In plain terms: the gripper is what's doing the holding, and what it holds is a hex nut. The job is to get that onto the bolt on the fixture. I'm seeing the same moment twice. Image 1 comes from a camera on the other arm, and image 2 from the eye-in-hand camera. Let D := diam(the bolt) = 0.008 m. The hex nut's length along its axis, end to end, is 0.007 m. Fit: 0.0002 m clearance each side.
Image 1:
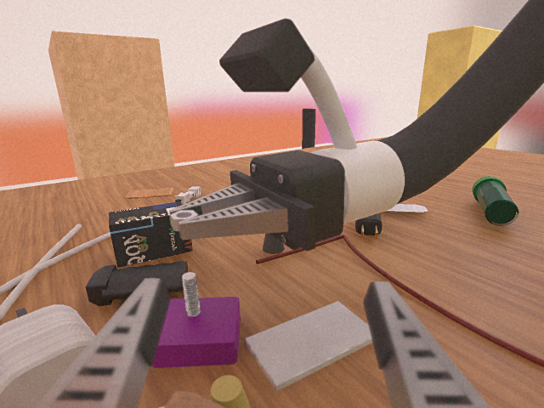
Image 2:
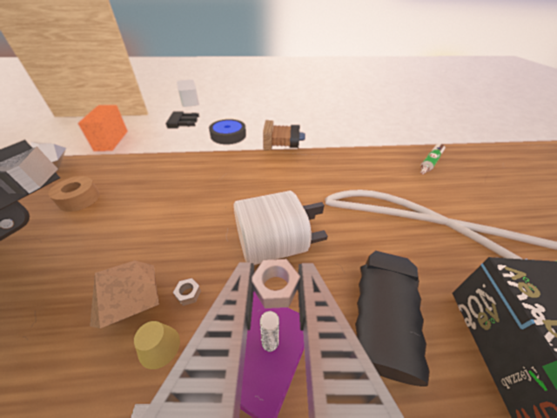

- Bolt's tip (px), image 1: (188, 275)
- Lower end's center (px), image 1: (185, 226)
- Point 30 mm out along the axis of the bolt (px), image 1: (182, 226)
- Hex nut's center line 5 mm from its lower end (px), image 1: (184, 217)
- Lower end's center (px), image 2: (276, 288)
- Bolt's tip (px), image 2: (269, 320)
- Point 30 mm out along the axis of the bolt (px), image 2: (268, 282)
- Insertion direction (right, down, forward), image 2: [-0.01, 0.73, 0.69]
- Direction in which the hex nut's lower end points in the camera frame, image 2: [0.02, 0.71, 0.70]
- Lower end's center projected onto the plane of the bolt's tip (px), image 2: (275, 324)
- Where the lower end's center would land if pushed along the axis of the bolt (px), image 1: (190, 272)

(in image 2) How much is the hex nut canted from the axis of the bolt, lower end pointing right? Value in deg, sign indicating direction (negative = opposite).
2

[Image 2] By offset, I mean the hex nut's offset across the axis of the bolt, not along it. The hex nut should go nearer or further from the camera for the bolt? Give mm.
Further, 1.7 mm.

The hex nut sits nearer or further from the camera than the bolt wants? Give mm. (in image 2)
Nearer, 1.7 mm.

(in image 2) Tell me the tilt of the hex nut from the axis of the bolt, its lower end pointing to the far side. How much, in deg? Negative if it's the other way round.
1
